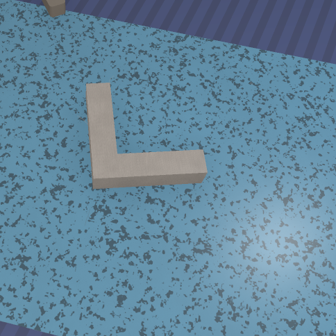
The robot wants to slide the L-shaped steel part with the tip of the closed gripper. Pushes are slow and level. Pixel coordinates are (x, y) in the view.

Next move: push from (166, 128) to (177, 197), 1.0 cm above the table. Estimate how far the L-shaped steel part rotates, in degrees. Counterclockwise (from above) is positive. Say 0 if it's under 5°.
-37
